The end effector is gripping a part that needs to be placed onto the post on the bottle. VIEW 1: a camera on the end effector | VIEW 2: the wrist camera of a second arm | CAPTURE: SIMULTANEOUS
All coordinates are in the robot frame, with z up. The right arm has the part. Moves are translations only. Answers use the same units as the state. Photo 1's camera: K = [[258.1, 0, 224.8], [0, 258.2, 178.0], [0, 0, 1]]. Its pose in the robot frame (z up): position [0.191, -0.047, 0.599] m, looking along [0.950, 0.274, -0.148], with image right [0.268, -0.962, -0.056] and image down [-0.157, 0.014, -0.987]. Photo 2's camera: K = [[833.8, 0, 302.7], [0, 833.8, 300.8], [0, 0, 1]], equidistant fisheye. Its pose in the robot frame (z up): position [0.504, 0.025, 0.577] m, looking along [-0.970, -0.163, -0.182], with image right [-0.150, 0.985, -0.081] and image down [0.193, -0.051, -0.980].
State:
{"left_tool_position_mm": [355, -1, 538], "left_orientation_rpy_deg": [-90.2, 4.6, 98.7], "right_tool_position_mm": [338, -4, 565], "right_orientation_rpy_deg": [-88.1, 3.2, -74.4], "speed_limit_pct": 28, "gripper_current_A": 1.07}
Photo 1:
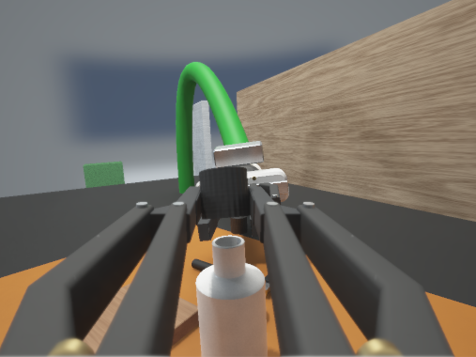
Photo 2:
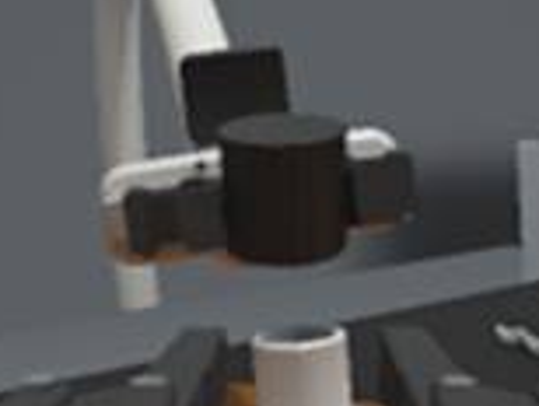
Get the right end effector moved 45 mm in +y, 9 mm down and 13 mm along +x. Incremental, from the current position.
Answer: [13, 45, -9]
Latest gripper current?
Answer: 1.07 A
